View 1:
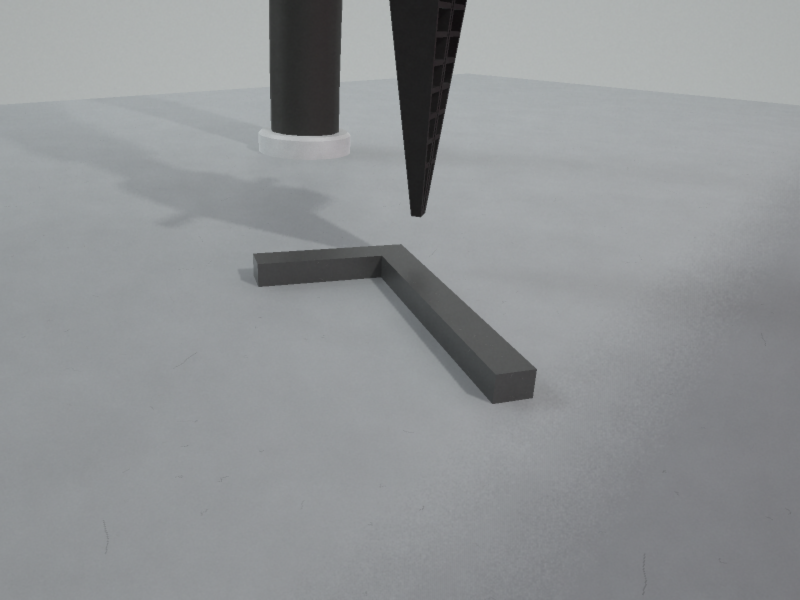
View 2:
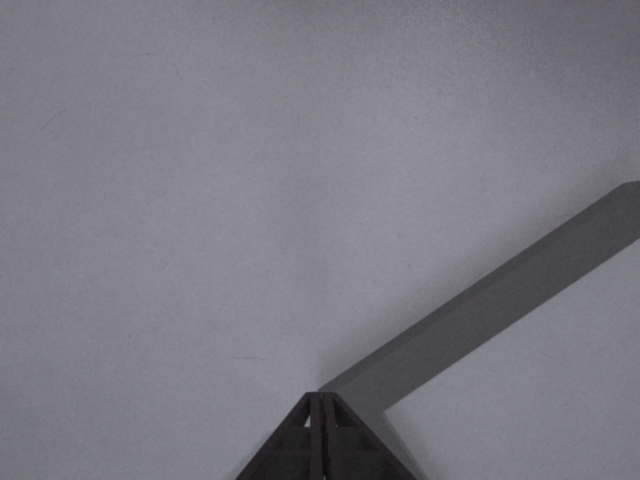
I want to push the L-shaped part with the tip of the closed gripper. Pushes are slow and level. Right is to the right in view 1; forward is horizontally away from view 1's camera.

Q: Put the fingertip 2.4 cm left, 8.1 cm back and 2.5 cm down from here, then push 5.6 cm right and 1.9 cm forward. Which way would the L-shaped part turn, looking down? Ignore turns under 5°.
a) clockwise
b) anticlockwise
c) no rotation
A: b
